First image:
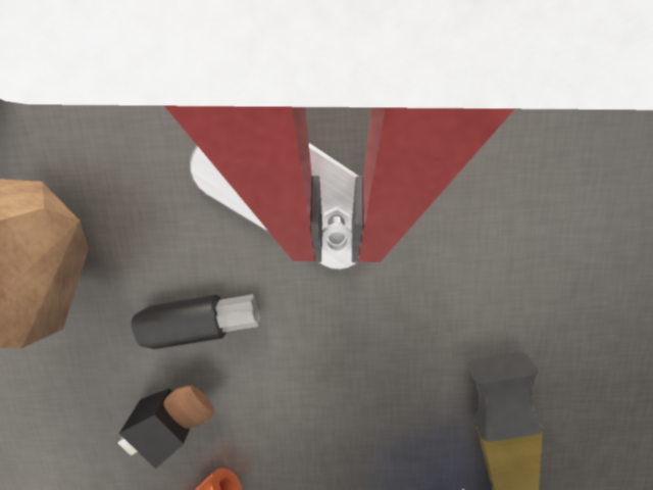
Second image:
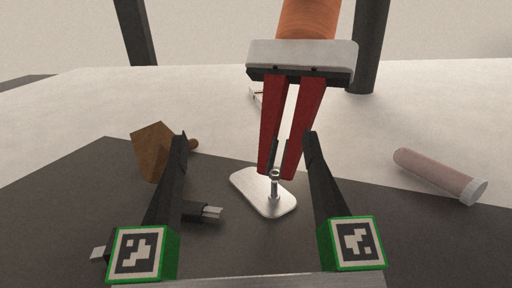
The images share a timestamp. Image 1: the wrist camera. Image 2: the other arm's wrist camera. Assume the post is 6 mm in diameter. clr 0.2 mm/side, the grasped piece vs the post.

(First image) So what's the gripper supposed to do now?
Shift the grasped piece 1.1 mm to the far side. Then slide it straight on.
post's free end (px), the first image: (336, 236)
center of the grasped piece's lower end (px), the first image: (336, 236)
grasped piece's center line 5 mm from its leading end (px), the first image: (337, 241)
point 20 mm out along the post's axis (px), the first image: (336, 257)
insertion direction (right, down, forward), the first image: [0.01, -0.33, 0.94]
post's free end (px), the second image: (274, 181)
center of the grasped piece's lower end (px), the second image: (274, 177)
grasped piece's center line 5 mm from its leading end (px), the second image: (275, 172)
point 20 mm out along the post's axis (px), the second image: (274, 161)
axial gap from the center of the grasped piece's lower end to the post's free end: 3.1 mm
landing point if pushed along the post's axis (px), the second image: (274, 180)
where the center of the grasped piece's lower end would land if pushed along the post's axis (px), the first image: (336, 233)
